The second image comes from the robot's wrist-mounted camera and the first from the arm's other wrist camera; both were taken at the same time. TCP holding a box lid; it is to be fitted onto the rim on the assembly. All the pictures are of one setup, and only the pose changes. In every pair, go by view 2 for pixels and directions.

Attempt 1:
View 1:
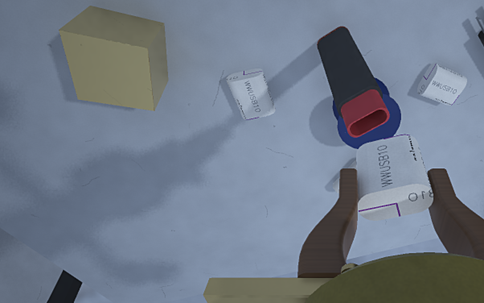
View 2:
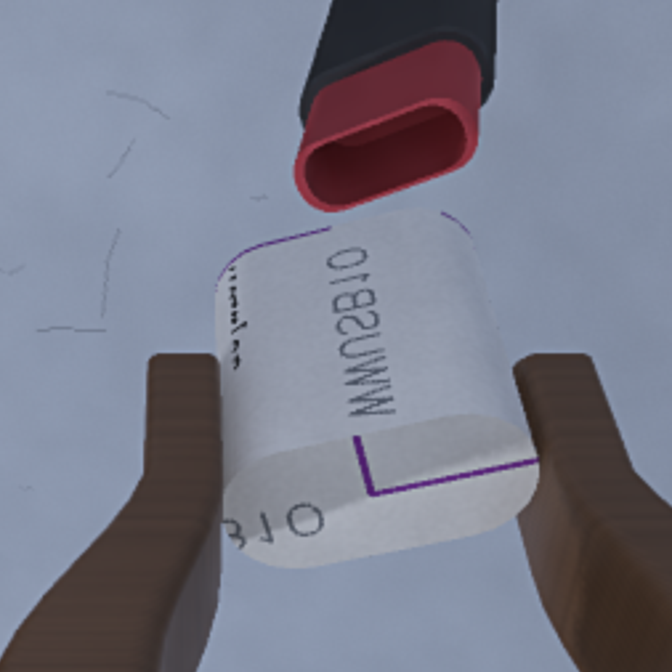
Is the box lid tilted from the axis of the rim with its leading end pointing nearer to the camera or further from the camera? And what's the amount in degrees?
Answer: nearer, 3 degrees
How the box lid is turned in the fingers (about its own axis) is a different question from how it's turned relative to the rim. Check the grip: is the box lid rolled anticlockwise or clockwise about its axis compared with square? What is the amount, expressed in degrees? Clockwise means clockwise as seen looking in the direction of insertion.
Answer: anticlockwise, 16 degrees
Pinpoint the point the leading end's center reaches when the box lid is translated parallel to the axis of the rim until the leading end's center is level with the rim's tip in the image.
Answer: (366, 171)

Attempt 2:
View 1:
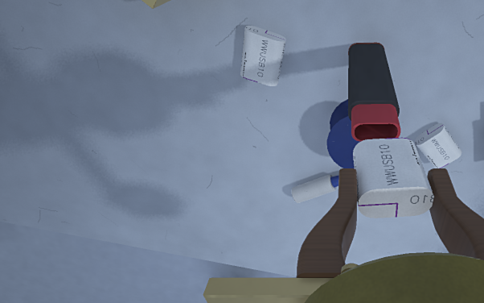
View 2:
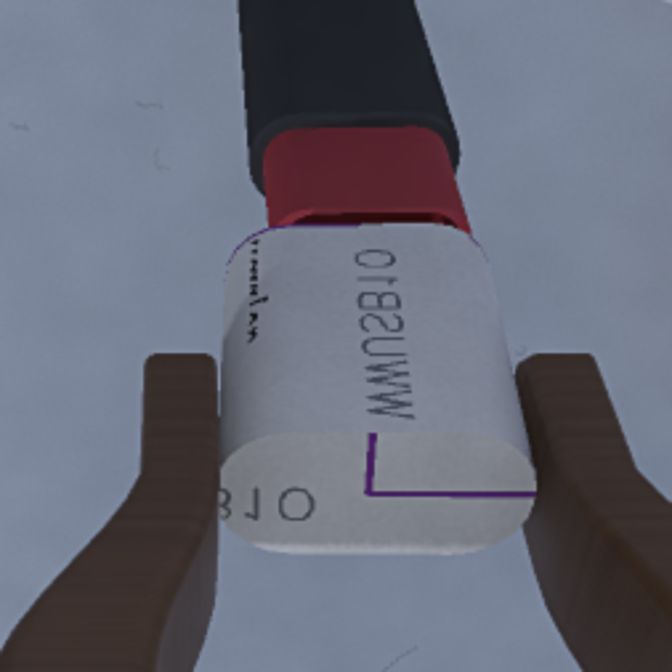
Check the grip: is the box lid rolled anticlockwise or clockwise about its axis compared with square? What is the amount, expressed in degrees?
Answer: anticlockwise, 2 degrees
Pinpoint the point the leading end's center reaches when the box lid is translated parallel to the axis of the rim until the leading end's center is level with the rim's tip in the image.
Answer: (346, 221)

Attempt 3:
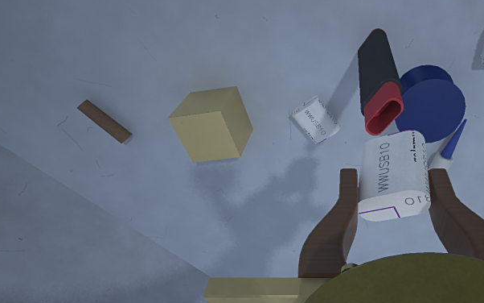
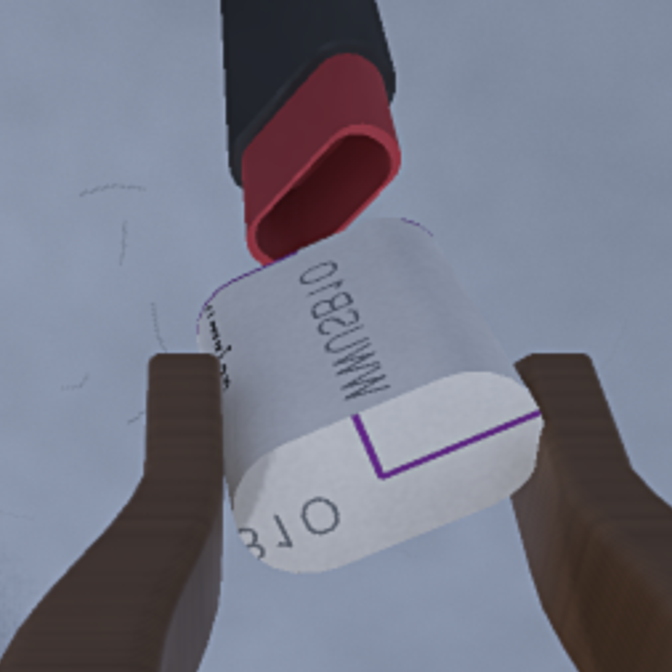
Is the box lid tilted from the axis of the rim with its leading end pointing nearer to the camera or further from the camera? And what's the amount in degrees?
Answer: further, 7 degrees
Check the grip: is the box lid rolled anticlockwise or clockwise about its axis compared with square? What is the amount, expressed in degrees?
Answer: anticlockwise, 24 degrees
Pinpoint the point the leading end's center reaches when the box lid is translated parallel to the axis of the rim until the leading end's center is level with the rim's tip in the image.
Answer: (305, 191)

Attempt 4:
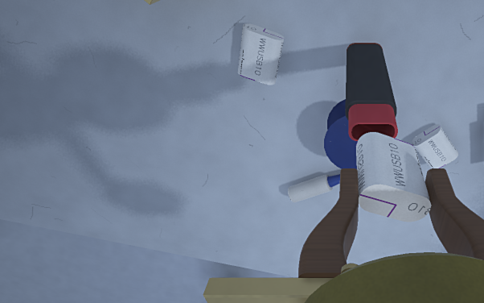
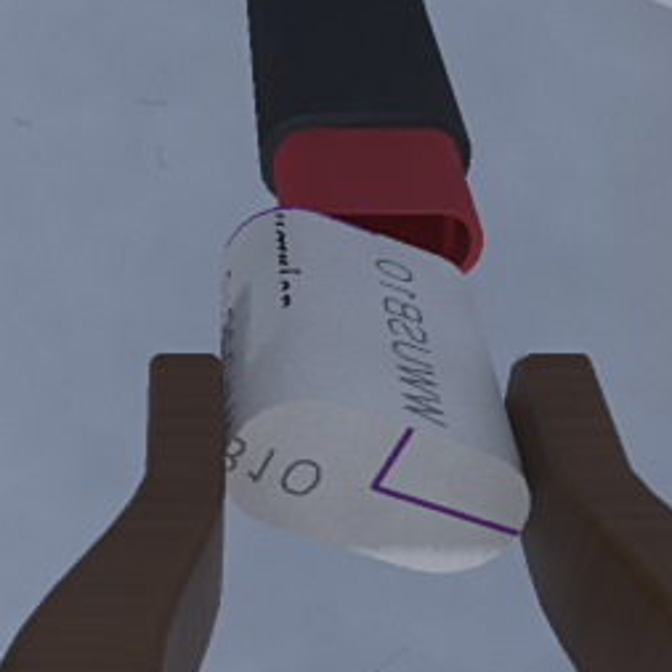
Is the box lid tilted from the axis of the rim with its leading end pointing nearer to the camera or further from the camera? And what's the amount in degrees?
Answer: further, 2 degrees
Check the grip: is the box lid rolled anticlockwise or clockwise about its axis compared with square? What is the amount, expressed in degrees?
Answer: clockwise, 22 degrees
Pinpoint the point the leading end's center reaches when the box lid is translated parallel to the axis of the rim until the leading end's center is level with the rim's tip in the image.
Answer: (337, 228)
